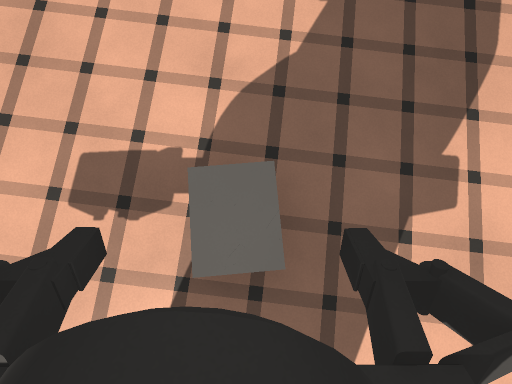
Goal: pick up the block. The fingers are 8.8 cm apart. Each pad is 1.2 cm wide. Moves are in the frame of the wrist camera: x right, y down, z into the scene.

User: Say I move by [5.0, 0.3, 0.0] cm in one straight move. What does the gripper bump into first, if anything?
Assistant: The block
